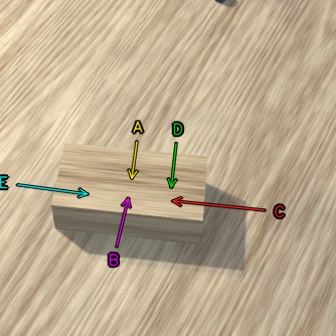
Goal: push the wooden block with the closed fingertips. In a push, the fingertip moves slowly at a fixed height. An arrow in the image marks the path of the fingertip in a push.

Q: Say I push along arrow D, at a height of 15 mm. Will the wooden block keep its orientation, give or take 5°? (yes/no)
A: no
